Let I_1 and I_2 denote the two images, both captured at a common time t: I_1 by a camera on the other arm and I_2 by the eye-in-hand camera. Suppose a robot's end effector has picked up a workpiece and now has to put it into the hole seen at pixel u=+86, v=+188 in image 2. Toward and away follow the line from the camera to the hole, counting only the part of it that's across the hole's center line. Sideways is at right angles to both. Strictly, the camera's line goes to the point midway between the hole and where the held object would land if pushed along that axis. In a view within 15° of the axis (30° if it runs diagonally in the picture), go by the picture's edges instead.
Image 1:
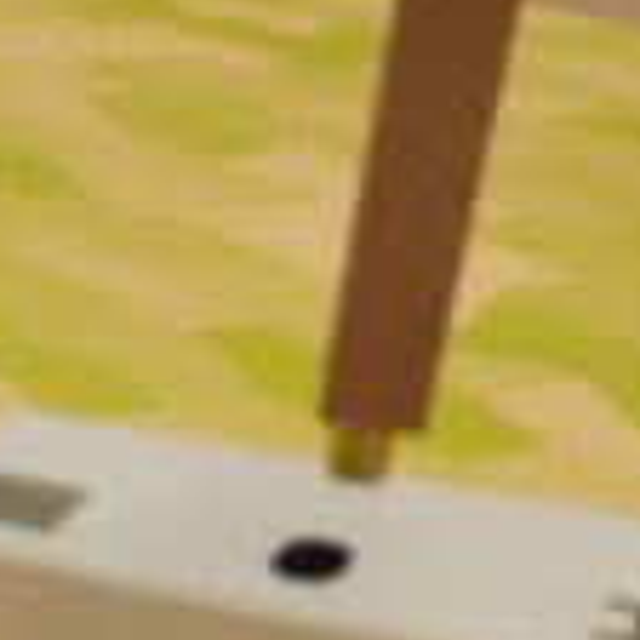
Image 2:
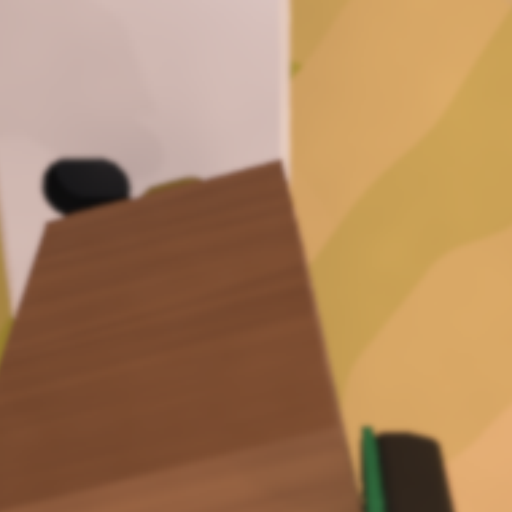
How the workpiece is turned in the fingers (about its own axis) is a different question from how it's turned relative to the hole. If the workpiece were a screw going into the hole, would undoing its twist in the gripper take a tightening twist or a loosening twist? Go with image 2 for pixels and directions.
It would take a tightening twist of 14 degrees.

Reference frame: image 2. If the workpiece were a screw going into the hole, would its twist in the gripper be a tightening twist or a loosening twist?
It would be a loosening twist of 14 degrees.

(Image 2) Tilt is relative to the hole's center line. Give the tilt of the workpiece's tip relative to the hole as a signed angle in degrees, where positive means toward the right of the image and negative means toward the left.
-5°

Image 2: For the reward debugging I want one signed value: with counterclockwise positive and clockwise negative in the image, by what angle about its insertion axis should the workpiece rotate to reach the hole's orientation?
-14°
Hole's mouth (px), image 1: [311, 560]
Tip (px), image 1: [355, 471]
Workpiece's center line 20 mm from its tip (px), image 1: [392, 289]
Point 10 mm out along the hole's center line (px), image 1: [323, 473]
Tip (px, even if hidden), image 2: [178, 204]
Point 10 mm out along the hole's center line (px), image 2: [71, 212]
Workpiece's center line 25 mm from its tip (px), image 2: [174, 286]
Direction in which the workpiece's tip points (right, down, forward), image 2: [-0.08, -0.52, 0.85]
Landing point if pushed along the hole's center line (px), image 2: [182, 191]
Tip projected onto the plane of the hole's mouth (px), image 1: [349, 515]
